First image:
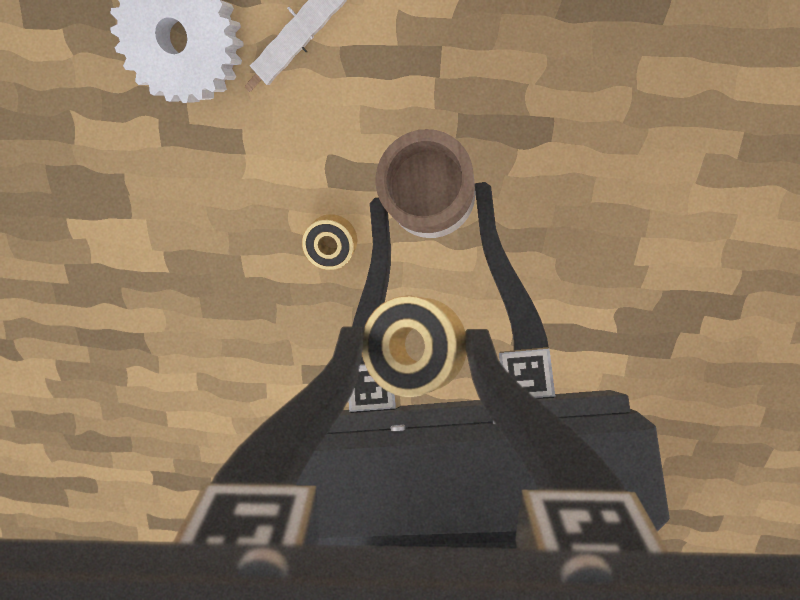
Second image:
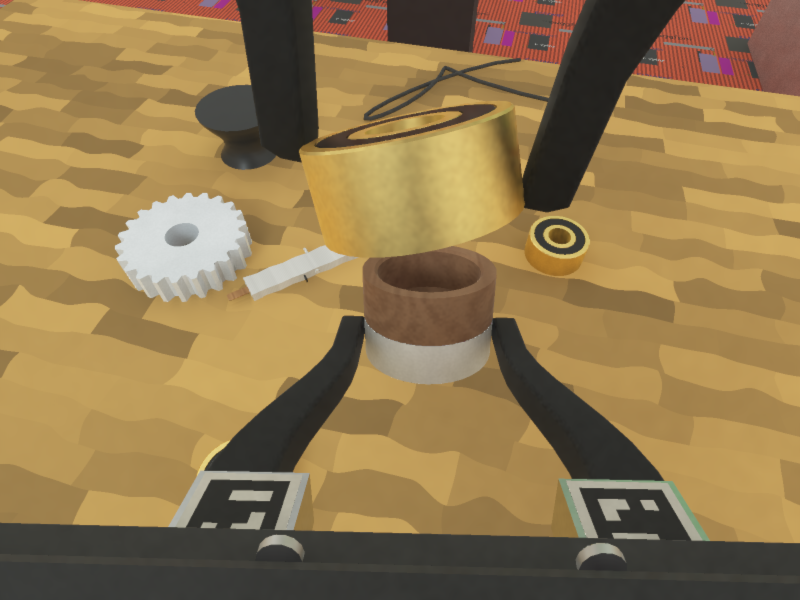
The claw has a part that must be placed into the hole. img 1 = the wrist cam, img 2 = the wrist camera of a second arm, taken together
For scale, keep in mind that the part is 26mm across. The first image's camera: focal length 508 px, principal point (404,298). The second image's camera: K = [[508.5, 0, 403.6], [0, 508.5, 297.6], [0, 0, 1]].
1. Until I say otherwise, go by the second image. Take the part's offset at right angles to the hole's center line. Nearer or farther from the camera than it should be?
nearer
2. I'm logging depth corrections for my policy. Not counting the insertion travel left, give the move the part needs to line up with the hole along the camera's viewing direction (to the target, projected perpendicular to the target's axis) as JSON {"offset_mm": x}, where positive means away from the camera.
{"offset_mm": 56.0}
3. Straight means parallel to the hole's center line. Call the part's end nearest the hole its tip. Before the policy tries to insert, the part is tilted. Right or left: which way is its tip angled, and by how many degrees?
Right, 11 degrees
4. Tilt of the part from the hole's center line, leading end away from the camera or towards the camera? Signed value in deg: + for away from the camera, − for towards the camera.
-2
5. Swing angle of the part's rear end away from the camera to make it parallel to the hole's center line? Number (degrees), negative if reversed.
-2
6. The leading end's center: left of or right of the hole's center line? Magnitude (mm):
Left, 1.3 mm
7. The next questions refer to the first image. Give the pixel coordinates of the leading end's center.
(421,344)
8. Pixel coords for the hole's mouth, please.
(423,177)
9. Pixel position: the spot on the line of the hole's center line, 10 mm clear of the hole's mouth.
(419,169)
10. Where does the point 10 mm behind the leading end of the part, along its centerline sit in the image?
(409,345)
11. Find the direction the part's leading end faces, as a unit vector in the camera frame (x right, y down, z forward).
[0.36, 0.05, 0.93]
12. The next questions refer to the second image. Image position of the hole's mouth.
(429,267)
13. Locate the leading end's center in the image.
(422,217)
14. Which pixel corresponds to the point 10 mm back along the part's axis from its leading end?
(407,139)
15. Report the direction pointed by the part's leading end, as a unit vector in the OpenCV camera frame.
[0.20, 0.89, 0.42]
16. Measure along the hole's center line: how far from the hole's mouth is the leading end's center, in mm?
31.7 mm
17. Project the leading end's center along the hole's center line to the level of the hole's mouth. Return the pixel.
(419,410)
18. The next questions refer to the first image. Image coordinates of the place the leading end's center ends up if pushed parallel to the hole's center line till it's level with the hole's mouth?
(434,340)
